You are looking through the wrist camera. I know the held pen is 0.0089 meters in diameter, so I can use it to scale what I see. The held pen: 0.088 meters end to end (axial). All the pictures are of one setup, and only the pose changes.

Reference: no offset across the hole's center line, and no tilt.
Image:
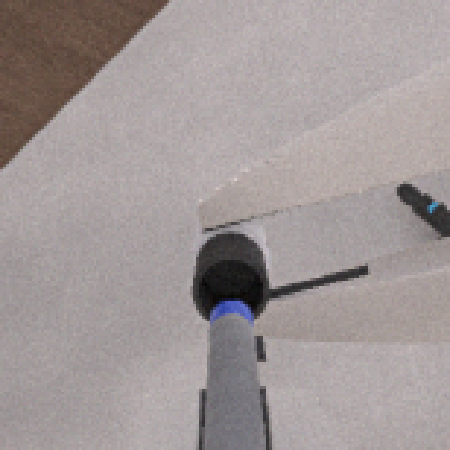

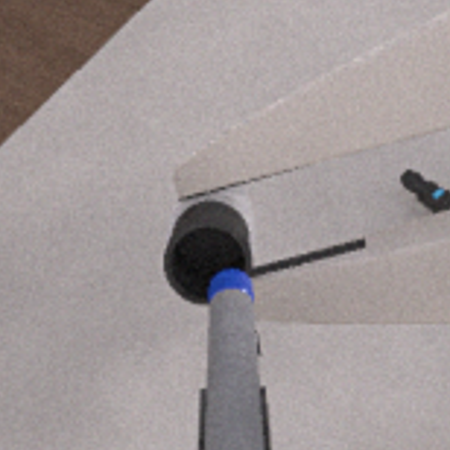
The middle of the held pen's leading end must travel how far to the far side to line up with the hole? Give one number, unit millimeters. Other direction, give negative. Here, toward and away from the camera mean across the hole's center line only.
-4.4
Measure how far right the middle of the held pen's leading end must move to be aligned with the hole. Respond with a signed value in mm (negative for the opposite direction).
-5.1
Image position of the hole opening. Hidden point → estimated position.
[208, 263]
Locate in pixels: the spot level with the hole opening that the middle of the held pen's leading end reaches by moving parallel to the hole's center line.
[231, 284]
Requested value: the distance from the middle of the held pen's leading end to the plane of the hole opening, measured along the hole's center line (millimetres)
0.9 mm

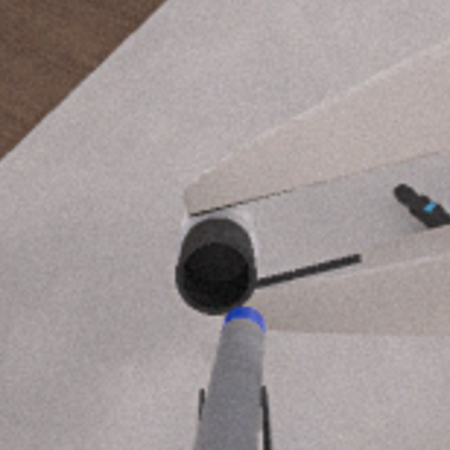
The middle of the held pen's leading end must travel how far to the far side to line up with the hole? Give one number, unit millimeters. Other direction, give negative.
-7.4
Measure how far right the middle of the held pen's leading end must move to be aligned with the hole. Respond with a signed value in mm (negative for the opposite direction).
-5.9
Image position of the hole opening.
[216, 276]
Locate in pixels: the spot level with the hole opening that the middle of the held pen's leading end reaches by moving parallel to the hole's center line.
[243, 307]
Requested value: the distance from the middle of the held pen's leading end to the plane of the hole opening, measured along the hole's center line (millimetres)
12.0 mm

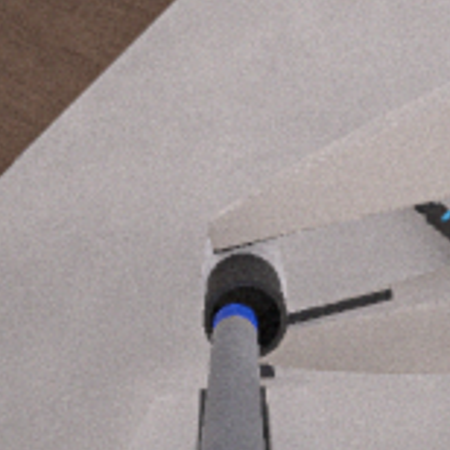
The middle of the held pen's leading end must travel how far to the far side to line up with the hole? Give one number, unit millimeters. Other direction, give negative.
1.1
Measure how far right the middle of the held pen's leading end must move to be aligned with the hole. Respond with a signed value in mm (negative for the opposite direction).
2.3
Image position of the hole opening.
[245, 320]
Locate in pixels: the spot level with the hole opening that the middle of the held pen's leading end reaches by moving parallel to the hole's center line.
[235, 316]
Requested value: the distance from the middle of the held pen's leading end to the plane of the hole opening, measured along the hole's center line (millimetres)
4.2 mm

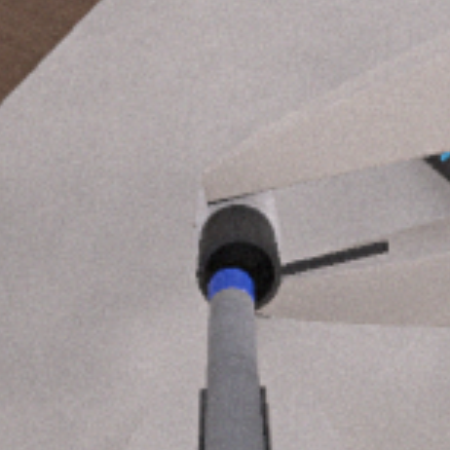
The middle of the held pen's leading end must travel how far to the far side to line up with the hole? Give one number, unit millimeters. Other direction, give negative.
0.1
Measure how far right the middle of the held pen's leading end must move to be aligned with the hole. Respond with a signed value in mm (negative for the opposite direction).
1.9
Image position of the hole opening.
[239, 274]
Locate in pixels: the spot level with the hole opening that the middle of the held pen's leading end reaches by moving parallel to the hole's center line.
[230, 274]
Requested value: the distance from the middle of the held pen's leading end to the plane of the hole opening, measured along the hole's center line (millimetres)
5.6 mm

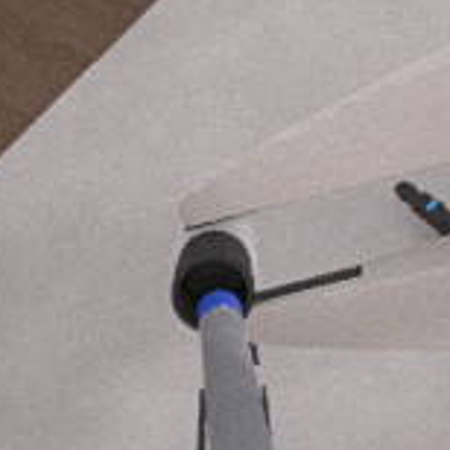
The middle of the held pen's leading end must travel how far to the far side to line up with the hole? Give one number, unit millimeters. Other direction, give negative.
-1.0
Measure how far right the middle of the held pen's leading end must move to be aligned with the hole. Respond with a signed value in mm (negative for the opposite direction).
-1.5
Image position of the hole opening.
[213, 294]
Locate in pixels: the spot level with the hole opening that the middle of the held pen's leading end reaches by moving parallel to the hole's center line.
[219, 298]
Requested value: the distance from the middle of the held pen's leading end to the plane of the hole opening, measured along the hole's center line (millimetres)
7.1 mm

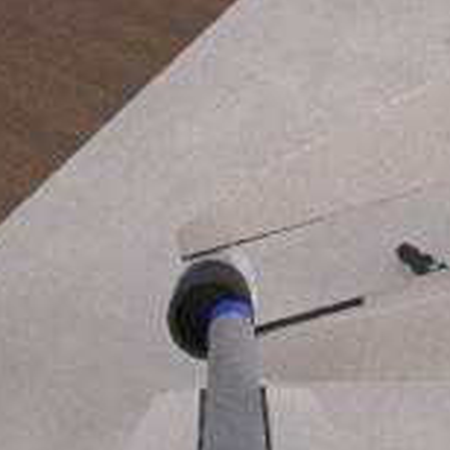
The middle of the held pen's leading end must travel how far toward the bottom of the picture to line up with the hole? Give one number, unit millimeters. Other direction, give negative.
-0.1
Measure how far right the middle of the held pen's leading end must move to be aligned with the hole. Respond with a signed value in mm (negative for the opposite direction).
-4.4
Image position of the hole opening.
[210, 317]
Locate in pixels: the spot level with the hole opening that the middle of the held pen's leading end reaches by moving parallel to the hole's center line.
[231, 317]
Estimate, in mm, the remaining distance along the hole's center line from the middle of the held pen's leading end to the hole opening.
Can't tell exactly from nearly end-on: about 0 to 9 mm. A look from the side would settle it.

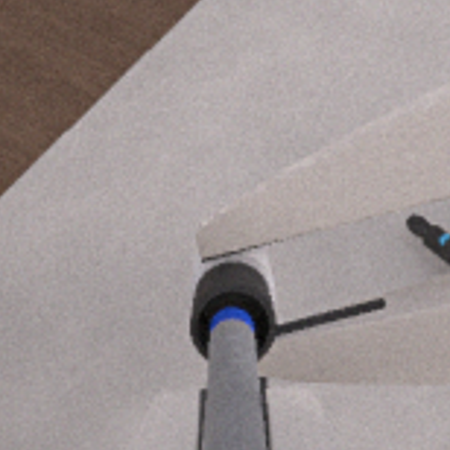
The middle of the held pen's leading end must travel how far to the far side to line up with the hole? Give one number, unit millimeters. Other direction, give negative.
-0.1
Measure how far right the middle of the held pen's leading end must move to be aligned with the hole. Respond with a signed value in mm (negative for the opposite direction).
0.3
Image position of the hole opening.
[233, 326]
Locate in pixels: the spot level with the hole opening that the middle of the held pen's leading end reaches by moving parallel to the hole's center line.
[232, 327]
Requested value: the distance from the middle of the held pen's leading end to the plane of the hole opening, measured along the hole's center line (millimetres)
0.2 mm
